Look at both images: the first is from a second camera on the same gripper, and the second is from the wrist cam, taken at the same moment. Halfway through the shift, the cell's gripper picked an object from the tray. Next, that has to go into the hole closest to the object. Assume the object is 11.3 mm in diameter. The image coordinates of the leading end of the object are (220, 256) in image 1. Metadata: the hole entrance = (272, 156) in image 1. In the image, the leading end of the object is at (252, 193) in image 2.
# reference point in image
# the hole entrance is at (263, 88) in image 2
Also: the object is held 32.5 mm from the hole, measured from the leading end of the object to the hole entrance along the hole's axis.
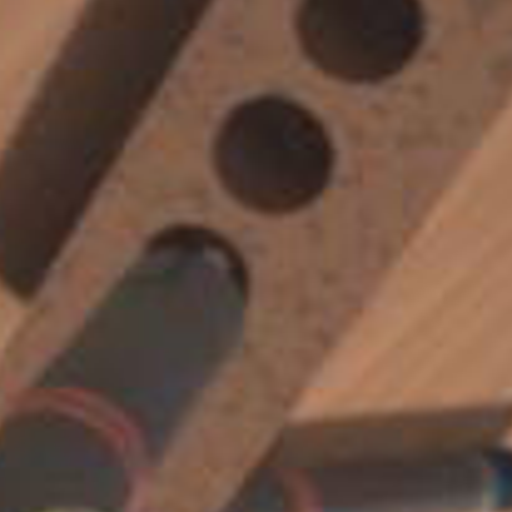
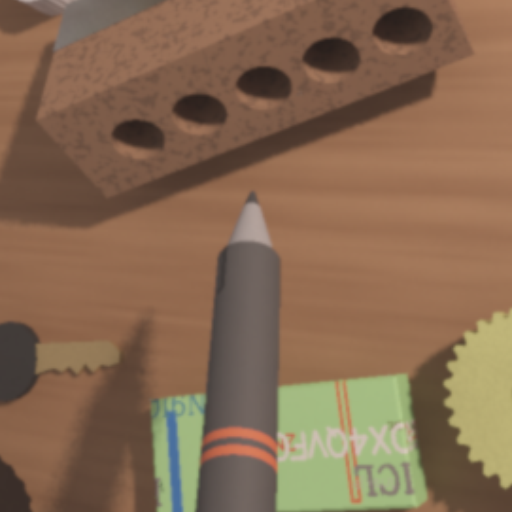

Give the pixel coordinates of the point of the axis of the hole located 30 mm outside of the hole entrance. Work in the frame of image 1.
(190, 250)
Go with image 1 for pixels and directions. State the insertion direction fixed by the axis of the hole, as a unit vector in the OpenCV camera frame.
[0.41, -0.37, 0.84]
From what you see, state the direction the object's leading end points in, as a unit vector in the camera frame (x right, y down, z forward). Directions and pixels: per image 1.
[0.36, -0.34, 0.87]
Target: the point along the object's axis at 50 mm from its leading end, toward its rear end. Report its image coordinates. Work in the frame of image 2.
(239, 452)
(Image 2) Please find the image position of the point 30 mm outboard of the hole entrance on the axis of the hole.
(268, 188)
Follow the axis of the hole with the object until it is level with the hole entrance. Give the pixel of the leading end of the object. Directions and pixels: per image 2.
(249, 83)
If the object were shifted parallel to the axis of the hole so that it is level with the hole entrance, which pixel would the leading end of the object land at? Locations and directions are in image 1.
(305, 152)
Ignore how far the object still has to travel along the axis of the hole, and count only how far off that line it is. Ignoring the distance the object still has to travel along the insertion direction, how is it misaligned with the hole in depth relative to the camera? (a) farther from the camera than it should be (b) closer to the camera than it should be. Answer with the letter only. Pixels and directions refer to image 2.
b
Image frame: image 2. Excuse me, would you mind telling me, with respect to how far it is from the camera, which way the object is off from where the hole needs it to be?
Too near the camera
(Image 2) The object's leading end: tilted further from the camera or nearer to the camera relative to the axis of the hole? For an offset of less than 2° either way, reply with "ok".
ok
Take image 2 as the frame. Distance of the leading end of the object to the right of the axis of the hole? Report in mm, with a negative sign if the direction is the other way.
-3.2
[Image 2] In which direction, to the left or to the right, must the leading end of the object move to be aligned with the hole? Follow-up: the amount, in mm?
right, 3.2 mm
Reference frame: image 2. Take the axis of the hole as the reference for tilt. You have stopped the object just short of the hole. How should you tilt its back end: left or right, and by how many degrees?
Right, 4°
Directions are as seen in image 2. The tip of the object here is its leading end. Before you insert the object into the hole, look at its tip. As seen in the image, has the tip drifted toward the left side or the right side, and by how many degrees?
The right side, 4 degrees
